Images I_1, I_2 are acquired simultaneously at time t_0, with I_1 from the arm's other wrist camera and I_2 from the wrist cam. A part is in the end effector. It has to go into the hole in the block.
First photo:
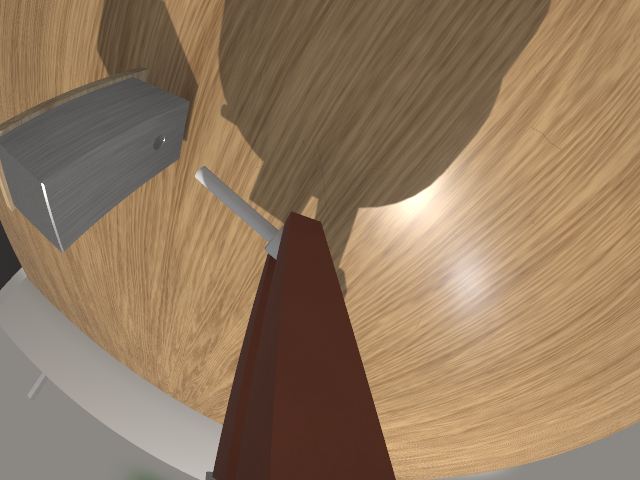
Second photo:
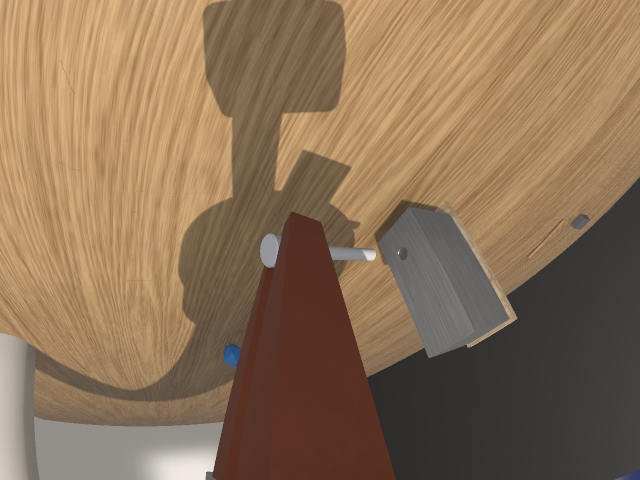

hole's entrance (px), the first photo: (159, 142)
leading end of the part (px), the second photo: (371, 254)
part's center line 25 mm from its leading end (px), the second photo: (329, 253)
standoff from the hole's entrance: 22.0 mm
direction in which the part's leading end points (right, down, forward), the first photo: [-0.75, -0.65, -0.09]
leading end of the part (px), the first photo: (200, 171)
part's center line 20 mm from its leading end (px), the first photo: (240, 207)
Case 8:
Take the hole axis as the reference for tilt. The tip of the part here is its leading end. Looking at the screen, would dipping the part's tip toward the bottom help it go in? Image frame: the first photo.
Yes
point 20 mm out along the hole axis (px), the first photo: (199, 164)
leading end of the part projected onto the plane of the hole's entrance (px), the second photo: (406, 255)
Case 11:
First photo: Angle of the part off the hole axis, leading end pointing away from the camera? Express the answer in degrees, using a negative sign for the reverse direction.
-1
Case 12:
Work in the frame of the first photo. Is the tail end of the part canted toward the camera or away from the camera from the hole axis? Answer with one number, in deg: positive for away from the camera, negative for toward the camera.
1
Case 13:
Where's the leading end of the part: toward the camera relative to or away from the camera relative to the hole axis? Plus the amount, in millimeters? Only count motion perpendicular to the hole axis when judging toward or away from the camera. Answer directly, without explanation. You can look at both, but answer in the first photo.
toward, 0.7 mm
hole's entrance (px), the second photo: (402, 253)
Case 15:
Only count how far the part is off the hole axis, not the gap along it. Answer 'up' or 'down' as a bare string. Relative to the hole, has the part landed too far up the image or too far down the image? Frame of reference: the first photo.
down
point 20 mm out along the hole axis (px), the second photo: (371, 252)
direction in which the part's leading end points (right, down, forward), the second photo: [0.75, 0.06, 0.65]
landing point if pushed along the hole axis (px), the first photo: (155, 147)
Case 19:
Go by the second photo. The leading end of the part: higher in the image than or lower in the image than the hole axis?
lower
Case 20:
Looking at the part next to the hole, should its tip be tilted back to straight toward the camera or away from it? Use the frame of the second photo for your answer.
Its tip should be tilted back toward the camera.
